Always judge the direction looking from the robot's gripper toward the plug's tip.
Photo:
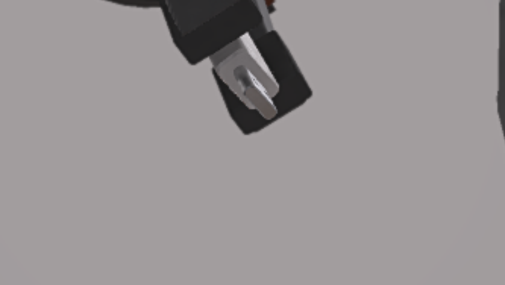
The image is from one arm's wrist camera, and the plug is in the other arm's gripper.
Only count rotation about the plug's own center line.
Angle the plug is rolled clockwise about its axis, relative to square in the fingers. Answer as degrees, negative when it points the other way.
5

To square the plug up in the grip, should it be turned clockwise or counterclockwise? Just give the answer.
counterclockwise

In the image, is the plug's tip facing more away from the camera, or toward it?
toward
